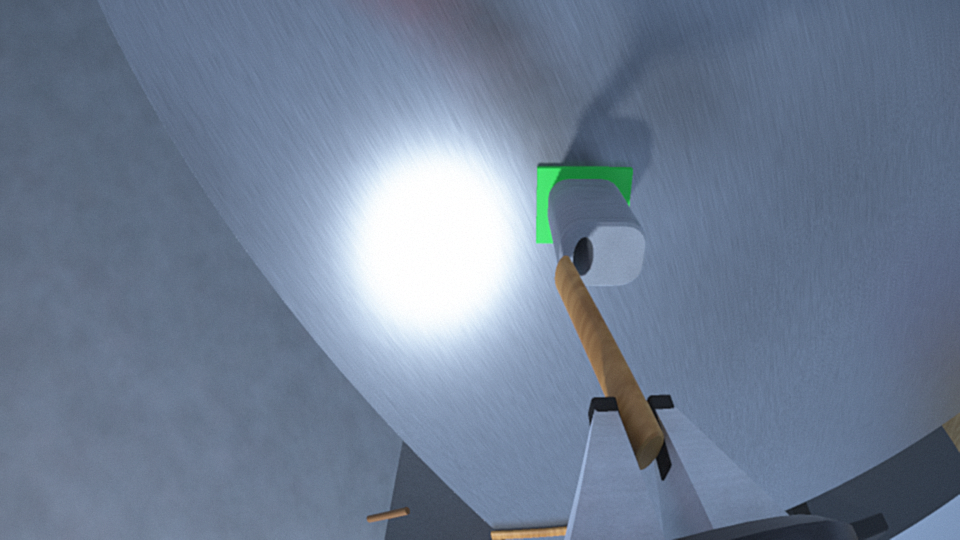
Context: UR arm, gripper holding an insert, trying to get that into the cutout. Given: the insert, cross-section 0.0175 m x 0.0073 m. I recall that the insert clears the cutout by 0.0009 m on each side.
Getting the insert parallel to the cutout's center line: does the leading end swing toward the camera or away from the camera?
away
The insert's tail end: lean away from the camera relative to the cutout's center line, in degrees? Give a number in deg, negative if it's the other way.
+3
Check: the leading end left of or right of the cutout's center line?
left
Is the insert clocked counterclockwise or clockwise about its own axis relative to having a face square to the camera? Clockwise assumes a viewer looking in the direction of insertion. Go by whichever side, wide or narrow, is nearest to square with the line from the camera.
clockwise
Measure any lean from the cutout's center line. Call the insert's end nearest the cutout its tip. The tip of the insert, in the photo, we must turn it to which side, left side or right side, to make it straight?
right
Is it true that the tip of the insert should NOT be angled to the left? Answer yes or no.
yes
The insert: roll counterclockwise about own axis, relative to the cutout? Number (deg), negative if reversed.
-2
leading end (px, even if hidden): [563, 272]
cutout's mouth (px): [583, 257]
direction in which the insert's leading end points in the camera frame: [-0.12, -0.52, 0.84]
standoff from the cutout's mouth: 13 mm
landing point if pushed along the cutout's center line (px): [559, 257]
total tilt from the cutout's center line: 9°
